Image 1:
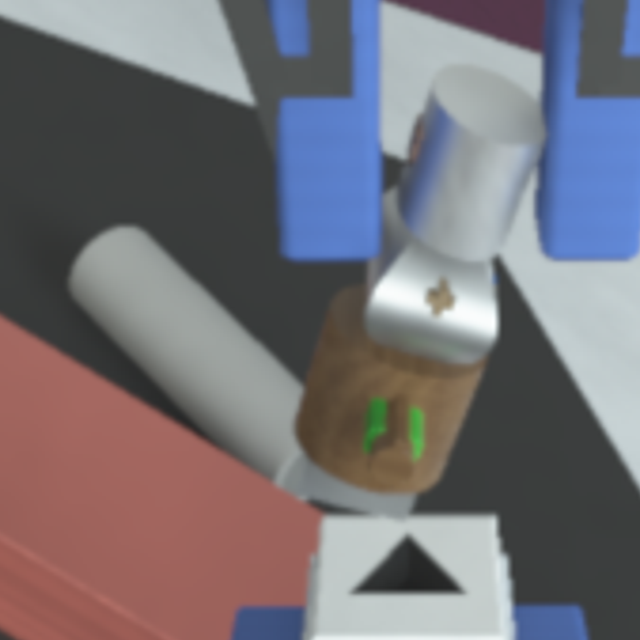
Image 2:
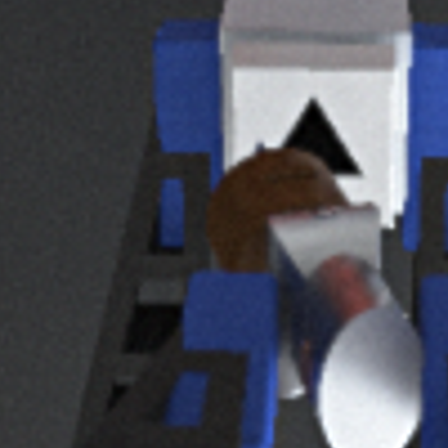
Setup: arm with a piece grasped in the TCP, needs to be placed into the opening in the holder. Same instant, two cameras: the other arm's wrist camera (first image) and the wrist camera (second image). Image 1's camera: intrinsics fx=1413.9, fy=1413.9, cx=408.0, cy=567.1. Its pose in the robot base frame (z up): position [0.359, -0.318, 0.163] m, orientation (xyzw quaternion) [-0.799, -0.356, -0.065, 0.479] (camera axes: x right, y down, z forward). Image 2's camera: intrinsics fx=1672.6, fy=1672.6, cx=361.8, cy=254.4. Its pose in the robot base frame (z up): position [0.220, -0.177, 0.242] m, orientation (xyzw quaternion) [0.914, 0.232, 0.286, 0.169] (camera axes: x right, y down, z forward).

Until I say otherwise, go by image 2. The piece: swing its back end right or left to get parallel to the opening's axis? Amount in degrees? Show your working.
Tip at (260, 190)
30 mm back along its center line: (342, 335)
If it were straight, that would be at (242, 344)
The difference has a component of 98.9 px right
At about 10.81 px/mm, that's 98.9 / 10.81 = 9.1 mm
Its back end leans asin(9.1 / 30) = 18° that way, so its tip points left
Answer: left, 18°
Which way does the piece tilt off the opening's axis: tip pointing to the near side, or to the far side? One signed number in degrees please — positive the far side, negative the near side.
+2
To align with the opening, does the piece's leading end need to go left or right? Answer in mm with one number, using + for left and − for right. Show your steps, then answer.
Tip at (260, 190), opening at (313, 149)
Gap along the axis ≈ 10.0 mm
Pushed straight in, it lands at (264, 148)
Its miss has a component of 48.3 px left
Scale that way ≈ 8.88 px/mm
Offset = 48.3 / 8.88 = 5.4 mm
Answer: -5.4
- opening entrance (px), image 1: (408, 572)
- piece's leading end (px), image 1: (351, 490)
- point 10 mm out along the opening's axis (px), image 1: (408, 490)
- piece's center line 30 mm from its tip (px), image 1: (453, 208)
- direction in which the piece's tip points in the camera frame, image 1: [-0.31, 0.76, 0.58]
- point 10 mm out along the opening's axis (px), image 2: (310, 191)
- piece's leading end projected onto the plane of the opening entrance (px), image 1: (354, 572)
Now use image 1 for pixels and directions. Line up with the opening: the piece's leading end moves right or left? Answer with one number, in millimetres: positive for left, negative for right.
-5.5
